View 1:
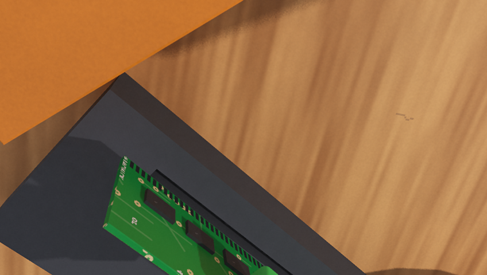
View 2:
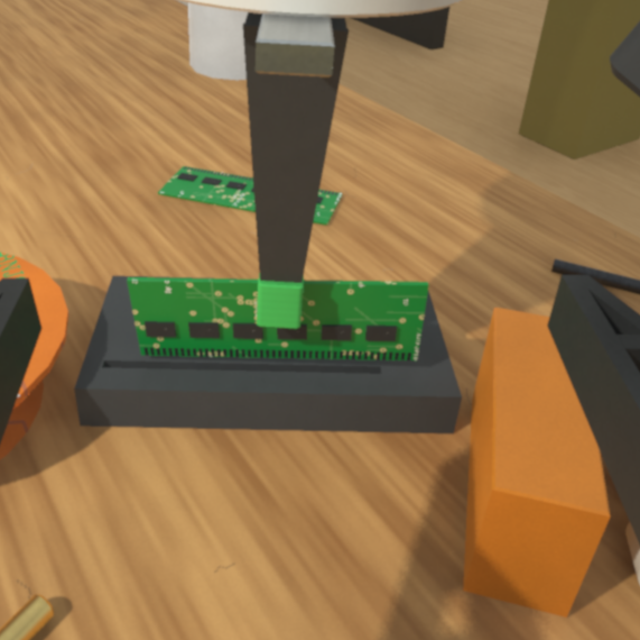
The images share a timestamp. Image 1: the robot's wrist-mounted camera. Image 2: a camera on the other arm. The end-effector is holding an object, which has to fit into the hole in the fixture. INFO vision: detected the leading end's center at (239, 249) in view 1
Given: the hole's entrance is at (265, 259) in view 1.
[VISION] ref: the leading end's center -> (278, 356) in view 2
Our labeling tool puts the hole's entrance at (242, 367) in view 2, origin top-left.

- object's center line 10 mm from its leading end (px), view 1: (243, 270)
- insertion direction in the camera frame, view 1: [-0.03, -0.42, 0.91]
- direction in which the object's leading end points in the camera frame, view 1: [-0.14, -0.37, 0.92]
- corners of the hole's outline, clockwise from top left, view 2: (105, 360), (379, 366), (380, 373), (103, 367)
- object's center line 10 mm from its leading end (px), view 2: (277, 335)
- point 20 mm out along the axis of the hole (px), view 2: (243, 319)
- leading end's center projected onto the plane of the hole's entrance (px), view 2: (277, 367)
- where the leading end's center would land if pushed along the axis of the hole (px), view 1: (239, 239)
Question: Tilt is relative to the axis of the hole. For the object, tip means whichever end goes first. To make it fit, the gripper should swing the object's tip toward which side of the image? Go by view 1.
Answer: Right
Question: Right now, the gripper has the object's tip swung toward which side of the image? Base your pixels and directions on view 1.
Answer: Left
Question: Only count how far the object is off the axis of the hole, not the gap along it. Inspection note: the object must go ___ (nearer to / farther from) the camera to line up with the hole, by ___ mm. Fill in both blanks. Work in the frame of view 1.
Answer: Farther from, 8.6 mm
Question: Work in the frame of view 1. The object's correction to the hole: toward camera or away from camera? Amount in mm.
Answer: Away from camera, 8.6 mm.
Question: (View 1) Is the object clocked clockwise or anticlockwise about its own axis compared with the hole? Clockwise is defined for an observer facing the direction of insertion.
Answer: clockwise
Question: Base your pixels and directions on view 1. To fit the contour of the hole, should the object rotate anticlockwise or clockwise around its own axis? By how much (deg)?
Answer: 2° anticlockwise
